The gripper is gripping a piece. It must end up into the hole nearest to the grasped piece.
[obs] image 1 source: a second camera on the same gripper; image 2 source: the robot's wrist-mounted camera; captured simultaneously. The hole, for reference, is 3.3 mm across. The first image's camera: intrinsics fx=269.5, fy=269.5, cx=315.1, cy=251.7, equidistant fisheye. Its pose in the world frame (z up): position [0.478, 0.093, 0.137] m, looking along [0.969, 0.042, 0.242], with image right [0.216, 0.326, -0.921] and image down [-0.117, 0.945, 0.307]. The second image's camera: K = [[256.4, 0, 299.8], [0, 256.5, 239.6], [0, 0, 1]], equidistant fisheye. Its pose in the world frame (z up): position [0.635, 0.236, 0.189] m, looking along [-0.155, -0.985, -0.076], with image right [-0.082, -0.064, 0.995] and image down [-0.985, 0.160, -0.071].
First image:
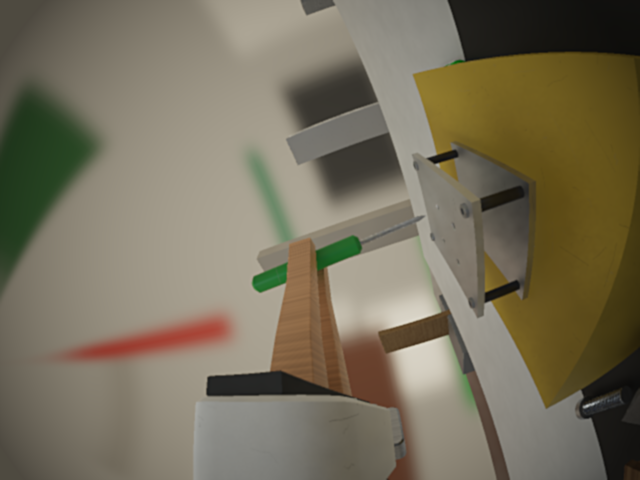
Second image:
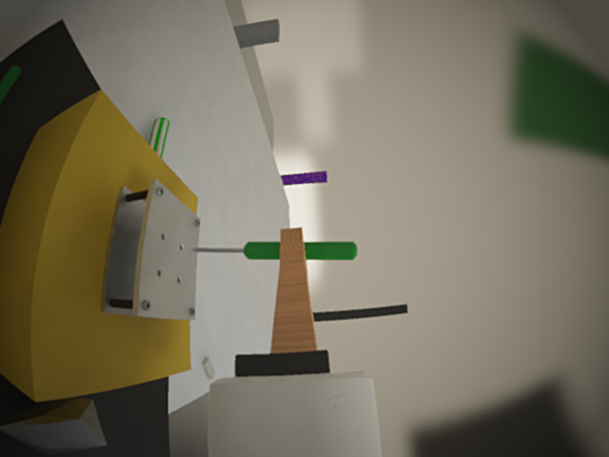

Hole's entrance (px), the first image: [437, 207]
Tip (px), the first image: [425, 215]
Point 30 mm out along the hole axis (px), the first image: [382, 225]
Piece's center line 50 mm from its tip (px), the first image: [333, 253]
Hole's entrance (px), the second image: [181, 247]
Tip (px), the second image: [190, 249]
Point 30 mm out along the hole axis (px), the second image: [225, 244]
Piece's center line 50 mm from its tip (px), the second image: [270, 250]
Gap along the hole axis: 7.6 mm
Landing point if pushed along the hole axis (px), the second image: [180, 250]
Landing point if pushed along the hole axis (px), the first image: [439, 211]
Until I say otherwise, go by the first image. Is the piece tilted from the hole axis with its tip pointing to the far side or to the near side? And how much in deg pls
Far side, 3 deg
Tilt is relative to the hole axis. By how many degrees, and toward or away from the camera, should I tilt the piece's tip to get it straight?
3 degrees, toward the camera.
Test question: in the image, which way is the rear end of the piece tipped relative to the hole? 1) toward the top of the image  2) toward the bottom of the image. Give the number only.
2
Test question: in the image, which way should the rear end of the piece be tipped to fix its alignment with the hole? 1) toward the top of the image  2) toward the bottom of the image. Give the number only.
1
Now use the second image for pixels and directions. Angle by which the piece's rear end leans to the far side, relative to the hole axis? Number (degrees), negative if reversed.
-3
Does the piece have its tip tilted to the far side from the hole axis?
Yes
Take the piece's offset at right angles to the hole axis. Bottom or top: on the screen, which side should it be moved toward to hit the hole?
top
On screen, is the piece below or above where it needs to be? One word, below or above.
below
